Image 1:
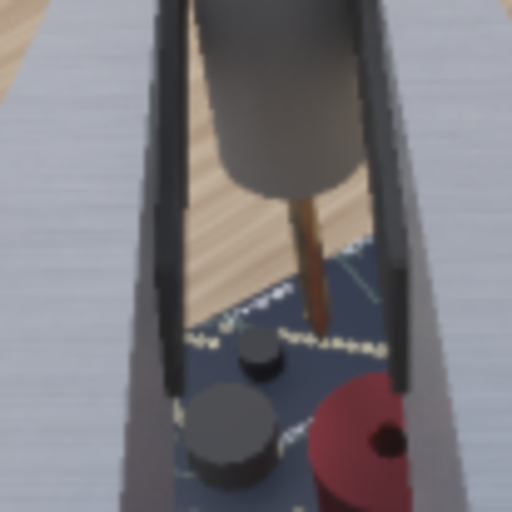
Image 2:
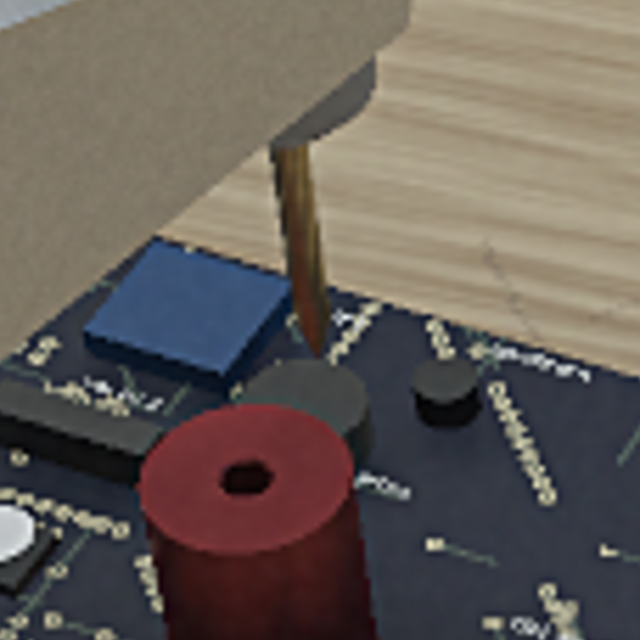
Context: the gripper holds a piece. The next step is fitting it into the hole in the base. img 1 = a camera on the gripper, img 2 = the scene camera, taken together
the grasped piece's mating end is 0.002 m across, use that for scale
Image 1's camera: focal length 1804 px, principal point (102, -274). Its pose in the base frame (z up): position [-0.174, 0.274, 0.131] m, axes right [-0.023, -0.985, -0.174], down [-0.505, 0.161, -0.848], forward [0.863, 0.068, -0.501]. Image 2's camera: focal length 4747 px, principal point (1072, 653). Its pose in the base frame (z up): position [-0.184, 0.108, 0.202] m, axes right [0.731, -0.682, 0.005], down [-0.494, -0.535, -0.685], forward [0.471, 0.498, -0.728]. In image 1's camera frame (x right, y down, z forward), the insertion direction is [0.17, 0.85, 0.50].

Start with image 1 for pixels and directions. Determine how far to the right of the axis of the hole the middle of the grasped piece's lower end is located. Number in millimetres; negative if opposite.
-3.7

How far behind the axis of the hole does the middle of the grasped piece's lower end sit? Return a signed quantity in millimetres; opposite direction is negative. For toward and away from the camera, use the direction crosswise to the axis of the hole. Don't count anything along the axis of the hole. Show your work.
Image 1: tip at (322, 342), hole at (390, 439)
Image 2: tip at (318, 356), hole at (245, 477)
Let g be the gap along the axis, d the offset away from image 1's camera, and s the offset to the right in image 1
s ≈ -3.7 mm
In image 1 it looks 6.9 mm out along the axis: 0.61 g + 0.79 d + 0.02 s = 6.9
In image 2 it looks 5.0 mm across the axis (right is positive): 0.88 d + 0.48 s = 5.0
Solving: g = 1.5 mm, d = 7.7 mm
Final answer: 7.7
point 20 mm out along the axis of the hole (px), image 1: (360, 235)
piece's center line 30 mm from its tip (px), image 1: (275, 25)
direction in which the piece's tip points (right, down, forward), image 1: [0.16, 0.85, 0.50]
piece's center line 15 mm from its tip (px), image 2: (288, 149)
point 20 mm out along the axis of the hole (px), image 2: (197, 196)
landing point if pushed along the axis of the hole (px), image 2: (321, 376)
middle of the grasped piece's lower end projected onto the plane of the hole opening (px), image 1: (324, 356)

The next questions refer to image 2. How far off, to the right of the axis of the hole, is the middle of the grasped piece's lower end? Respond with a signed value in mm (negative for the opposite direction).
4.9

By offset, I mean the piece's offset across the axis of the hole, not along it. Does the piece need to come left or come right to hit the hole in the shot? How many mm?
Left, 4.9 mm
